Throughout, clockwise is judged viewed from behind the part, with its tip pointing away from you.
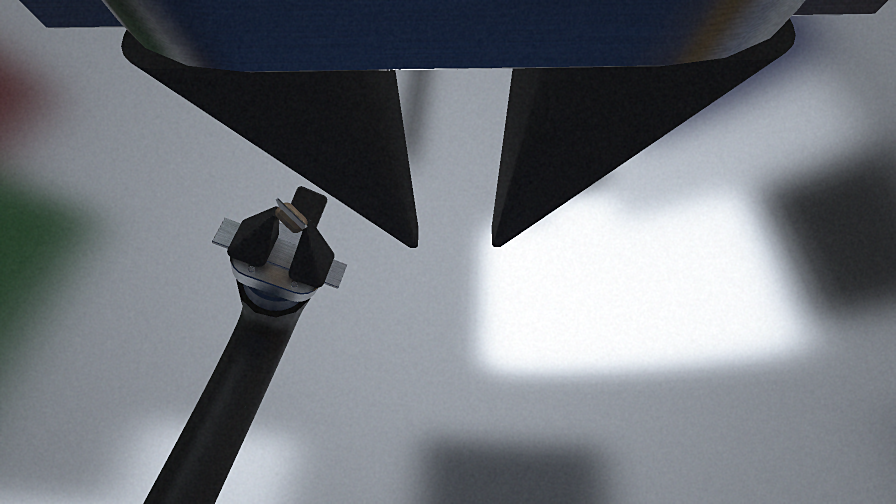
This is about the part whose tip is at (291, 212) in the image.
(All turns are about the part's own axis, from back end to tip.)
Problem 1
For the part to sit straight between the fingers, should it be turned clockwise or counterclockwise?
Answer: Clockwise
